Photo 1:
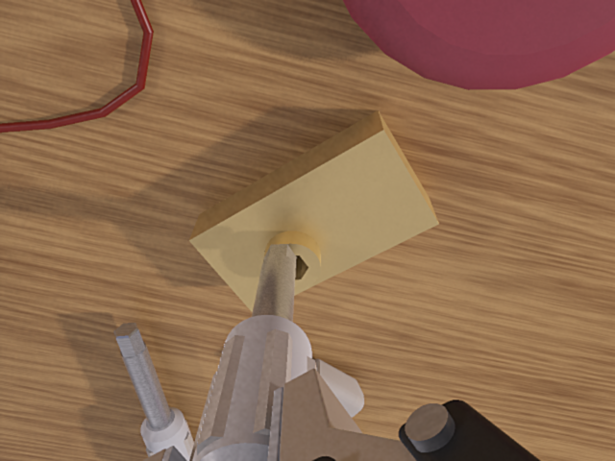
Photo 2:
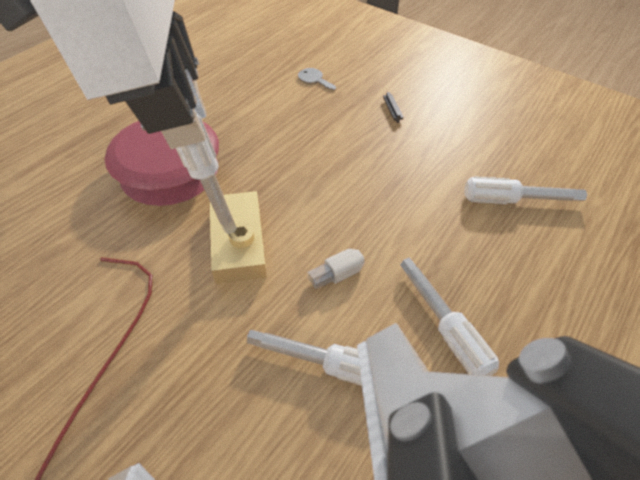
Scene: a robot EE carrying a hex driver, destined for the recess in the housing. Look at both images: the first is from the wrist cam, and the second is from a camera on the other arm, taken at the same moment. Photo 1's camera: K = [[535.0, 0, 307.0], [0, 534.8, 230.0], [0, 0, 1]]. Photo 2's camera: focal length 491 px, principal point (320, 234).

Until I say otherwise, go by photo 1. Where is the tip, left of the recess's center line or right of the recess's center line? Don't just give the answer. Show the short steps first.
Tip at (280, 256), recess at (291, 267)
Gap along the axis ≈ 2.5 mm
Pushed straight in, it lands at (280, 251)
Its miss has a component of 12.5 px left
Scale that way ≈ 3.25 px/mm
Offset = 12.5 / 3.25 = 3.8 mm
So: Left

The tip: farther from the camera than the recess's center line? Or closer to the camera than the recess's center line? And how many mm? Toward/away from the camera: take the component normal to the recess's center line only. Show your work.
Photo 1: tip at (280, 256), recess at (291, 267)
Photo 2: tip at (230, 229), recess at (240, 231)
Let g be the gap along the axis, d the offset away from photo 1's camera, and s the offset to the right in photo 1
s ≈ -3.9 mm
In photo 1 it looks -3.2 mm out along the axis: 0.58 g + 0.81 d + 0.02 s = -3.2
In photo 2 it looks 2.3 mm out along the axis: 0.65 g - 0.51 d + 0.56 s = 2.3
Solving: g = 2.5 mm, d = -5.6 mm
So: Closer, 5.6 mm

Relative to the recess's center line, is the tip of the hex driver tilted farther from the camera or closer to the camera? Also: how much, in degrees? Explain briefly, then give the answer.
If it were straight, the hex driver would be seen about 34° from end-on
It's seen about 22° from end-on
Its back end leans 34 - 22 = 12° closer to the camera, so its tip points farther from the camera
So: Farther, 12 degrees
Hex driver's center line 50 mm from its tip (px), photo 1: (268, 345)
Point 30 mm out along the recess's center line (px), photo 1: (287, 334)
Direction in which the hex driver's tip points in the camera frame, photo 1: [0.00, -0.33, 0.94]
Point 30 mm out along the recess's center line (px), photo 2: (235, 202)
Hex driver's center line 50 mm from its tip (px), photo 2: (206, 173)
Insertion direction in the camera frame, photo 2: [-0.01, 0.63, 0.77]
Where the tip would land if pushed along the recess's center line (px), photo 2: (230, 232)
